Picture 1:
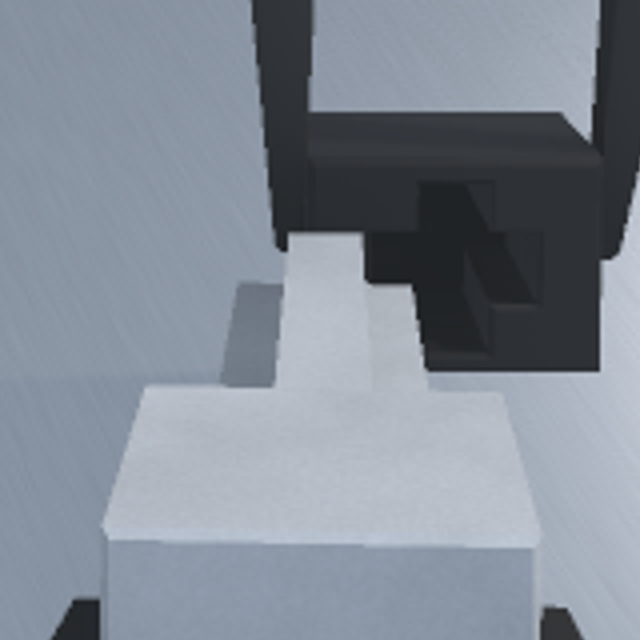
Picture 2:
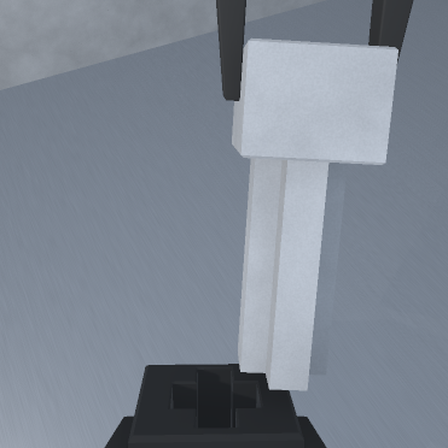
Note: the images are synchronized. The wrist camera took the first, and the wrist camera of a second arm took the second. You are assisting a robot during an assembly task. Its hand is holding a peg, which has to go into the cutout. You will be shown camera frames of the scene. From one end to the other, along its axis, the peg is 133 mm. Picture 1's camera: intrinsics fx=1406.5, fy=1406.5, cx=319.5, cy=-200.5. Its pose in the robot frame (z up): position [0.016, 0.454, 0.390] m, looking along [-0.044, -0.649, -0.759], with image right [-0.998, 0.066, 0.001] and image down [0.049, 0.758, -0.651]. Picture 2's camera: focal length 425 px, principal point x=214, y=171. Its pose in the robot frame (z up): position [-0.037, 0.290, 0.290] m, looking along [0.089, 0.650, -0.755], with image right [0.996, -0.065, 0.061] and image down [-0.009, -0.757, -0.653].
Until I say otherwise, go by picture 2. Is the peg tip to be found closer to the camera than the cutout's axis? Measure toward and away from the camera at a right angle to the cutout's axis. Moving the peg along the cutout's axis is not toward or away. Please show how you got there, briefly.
Picture 2: tip at x=280, y=363, cutout at x=215, y=394
Picture 1: tip at x=324, y=320, cutout at x=454, y=269
Let g be the gap along the axis, d the offset away from picture 2's camera, and s the offset to the right in picture 2
s ≈ 27.6 mm
In picture 2 it looks 12.2 mm out along the axis: 0.81 g + 0.59 d - 0.05 s = 12.2
In picture 1 it looks -0.9 mm out along the axis: 0.35 g + 0.81 d - 0.46 s = -0.9
Solving: g = 9.0 mm, d = 10.7 mm
=> no
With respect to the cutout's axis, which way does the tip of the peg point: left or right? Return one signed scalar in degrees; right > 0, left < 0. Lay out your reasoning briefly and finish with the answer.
Tip at x=280, y=363
50 mm back along its center line: x=289, y=253
If it were straight, that would be at x=283, y=253
The difference has a component of 6.2 px right
At about 2.4 px/mm, that's 6.2 / 2.4 = 2.6 mm
Its rear end leans asin(2.6 / 50) = 3° that way, so its tip points left
=> -3
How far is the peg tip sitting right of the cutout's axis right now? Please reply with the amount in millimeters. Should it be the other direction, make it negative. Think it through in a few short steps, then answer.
Tip at x=280, y=363, cutout at x=215, y=394
Gap along the axis ≈ 9.0 mm
Pushed straight in, it lands at x=279, y=381
Its miss has a component of 64.2 px right
Scale that way ≈ 2.33 px/mm
Offset = 64.2 / 2.33 = 27.6 mm
=> 27.6
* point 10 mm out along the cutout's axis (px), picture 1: x=461, y=286
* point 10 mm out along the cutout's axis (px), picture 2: x=215, y=372
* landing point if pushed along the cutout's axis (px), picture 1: x=322, y=304
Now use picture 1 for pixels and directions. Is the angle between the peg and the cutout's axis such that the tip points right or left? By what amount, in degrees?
3° right
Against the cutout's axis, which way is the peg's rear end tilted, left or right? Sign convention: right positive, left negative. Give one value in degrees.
-3
